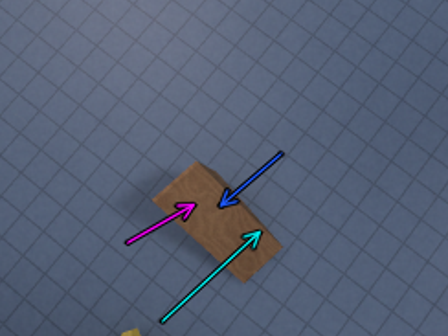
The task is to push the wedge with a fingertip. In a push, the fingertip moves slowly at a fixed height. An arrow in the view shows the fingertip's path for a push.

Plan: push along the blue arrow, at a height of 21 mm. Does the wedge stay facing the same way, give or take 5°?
Yes.
